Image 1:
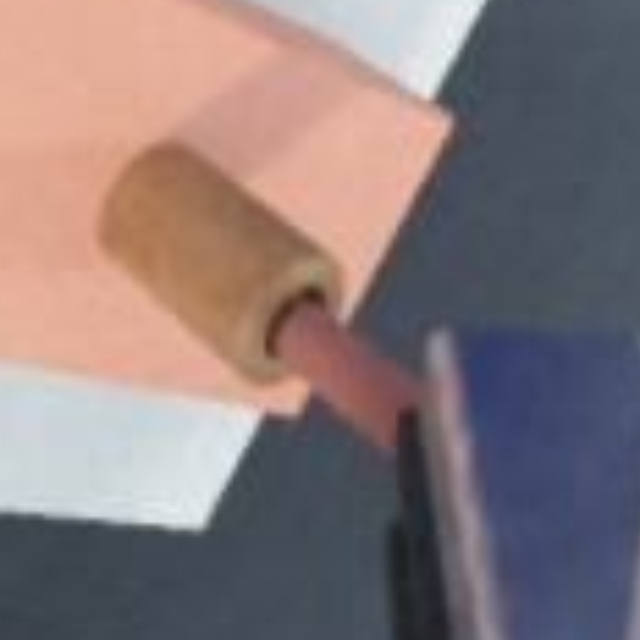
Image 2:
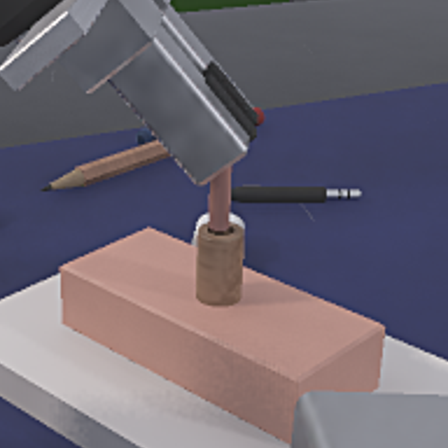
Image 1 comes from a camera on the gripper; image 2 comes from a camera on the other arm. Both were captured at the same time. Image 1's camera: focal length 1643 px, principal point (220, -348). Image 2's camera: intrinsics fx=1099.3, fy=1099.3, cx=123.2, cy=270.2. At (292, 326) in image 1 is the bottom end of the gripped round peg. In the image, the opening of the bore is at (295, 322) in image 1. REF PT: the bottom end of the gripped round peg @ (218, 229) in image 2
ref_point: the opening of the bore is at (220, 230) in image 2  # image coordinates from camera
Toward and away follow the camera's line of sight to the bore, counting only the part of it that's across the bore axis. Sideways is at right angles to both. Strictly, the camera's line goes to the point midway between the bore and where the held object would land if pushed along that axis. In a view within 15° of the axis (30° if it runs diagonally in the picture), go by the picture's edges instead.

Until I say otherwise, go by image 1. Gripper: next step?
It's lined up and straight, so push it straight in.
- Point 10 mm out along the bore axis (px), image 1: (377, 390)
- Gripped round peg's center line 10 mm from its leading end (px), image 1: (374, 394)
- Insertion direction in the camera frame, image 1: [-0.65, -0.28, 0.71]
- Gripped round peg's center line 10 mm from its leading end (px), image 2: (220, 195)
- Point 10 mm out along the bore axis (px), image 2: (221, 196)
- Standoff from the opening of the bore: 0 mm
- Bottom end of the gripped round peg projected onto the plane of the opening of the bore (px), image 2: (218, 229)
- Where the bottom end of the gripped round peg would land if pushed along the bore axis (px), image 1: (291, 325)
